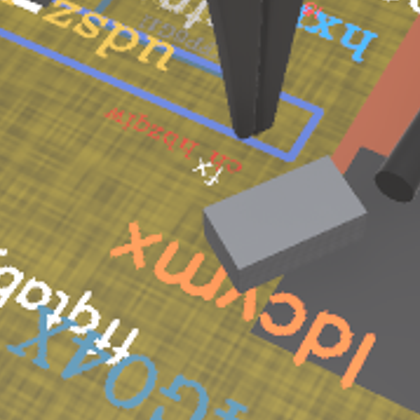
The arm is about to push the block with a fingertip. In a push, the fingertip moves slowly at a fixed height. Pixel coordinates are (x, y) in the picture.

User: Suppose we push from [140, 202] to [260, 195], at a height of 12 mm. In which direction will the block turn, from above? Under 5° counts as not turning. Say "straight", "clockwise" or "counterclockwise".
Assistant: straight
